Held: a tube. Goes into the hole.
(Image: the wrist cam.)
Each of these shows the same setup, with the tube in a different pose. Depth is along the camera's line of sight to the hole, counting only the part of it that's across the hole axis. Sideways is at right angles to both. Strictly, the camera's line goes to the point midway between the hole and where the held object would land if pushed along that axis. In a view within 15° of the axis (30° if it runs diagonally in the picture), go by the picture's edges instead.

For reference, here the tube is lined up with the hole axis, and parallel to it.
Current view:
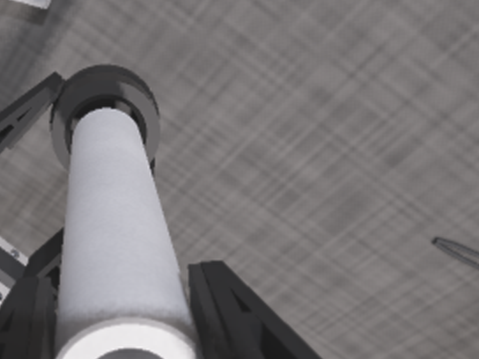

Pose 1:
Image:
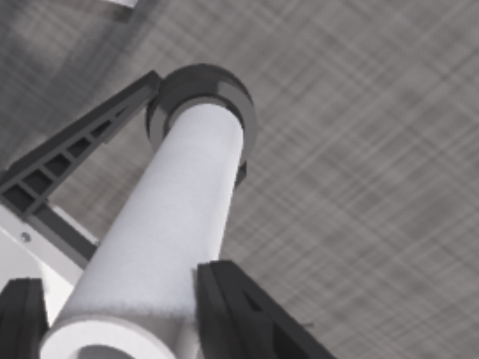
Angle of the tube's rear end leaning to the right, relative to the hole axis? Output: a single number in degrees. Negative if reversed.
-11

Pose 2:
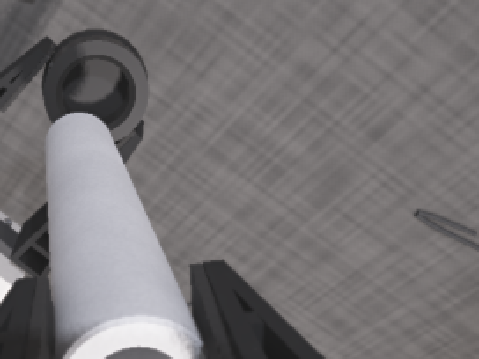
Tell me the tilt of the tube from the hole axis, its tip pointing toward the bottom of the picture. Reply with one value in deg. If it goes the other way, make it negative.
1
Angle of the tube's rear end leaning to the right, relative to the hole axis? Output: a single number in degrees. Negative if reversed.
4
